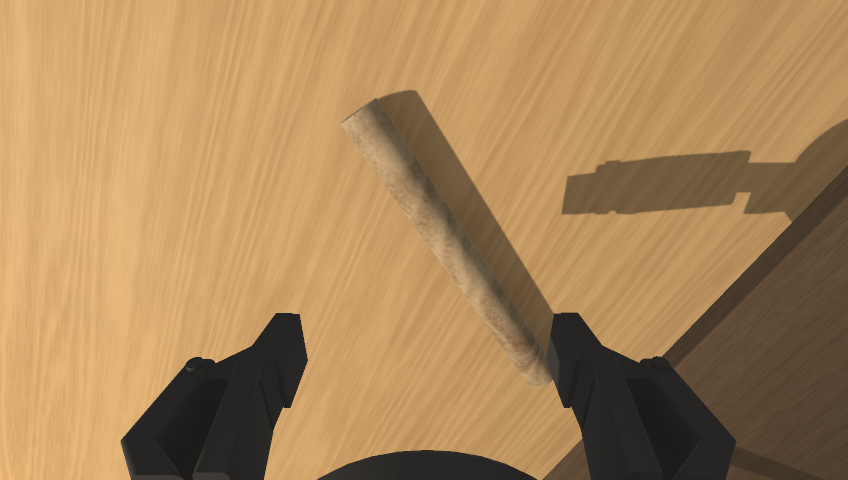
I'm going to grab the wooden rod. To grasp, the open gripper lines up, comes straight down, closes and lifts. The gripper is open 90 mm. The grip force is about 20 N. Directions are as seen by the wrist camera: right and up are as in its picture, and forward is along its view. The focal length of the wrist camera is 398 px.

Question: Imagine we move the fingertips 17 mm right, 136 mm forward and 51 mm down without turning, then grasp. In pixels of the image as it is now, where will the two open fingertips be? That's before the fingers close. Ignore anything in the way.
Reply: [386, 361] and [512, 361]

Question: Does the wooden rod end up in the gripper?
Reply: No.

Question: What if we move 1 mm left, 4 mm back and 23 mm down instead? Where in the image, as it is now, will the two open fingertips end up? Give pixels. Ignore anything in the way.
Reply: [297, 403] and [549, 403]

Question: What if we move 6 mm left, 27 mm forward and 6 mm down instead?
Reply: [308, 336] and [515, 335]

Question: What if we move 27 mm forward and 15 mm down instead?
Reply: [322, 355] and [529, 355]

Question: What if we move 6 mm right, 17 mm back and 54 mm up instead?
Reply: [306, 183] and [583, 182]

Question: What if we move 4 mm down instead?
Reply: [304, 349] and [549, 348]

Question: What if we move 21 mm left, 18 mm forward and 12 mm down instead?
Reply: [267, 355] and [485, 355]

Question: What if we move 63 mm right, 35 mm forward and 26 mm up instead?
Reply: [465, 260] and [663, 260]

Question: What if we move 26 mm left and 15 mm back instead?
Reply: [211, 348] and [485, 348]
